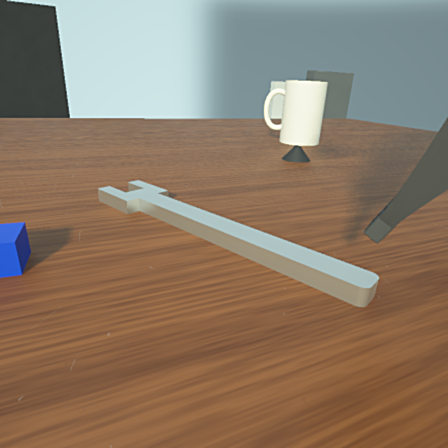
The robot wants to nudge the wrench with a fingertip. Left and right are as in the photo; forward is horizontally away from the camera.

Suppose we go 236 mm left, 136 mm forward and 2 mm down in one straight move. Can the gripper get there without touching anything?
Yes.
